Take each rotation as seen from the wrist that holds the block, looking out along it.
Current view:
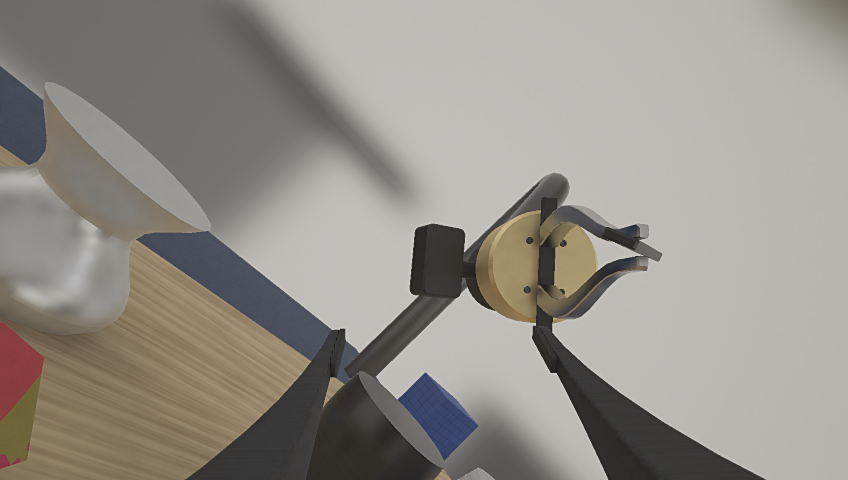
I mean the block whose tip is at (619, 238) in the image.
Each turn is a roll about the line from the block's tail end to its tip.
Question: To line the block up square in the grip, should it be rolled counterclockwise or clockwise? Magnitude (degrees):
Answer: 24 deg clockwise
